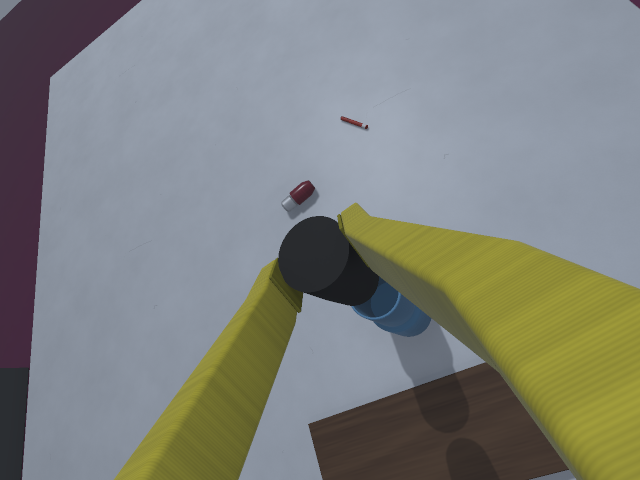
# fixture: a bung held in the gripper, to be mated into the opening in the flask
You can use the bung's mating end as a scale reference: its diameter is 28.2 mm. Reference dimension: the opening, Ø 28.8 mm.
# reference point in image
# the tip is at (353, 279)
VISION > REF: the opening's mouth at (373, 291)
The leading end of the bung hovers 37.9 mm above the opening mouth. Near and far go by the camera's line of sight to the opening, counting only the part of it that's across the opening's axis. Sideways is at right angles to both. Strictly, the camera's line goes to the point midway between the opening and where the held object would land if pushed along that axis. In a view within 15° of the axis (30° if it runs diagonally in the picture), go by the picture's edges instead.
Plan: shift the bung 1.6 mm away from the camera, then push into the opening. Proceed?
No. Swing the bung's tail end 3 degrees towards the camera, pivoting on its tip. Then make that move, and push it straight in.
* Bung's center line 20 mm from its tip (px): (336, 268)
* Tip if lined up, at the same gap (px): (350, 278)
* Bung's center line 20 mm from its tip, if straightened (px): (338, 270)
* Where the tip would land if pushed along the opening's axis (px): (375, 293)
